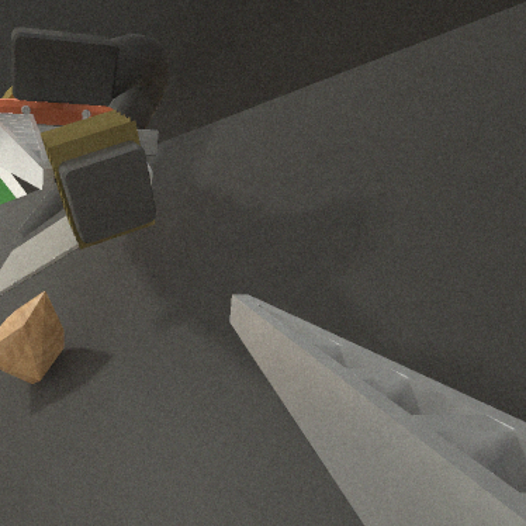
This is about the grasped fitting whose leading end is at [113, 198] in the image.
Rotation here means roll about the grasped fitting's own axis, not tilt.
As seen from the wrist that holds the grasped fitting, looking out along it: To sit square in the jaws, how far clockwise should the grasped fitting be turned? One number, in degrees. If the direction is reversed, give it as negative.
-19
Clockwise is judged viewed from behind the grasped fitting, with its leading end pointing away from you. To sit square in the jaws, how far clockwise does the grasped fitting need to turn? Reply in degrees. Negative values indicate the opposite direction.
-19
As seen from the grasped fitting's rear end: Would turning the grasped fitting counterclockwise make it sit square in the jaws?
yes
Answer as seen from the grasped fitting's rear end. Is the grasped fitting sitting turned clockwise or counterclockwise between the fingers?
clockwise
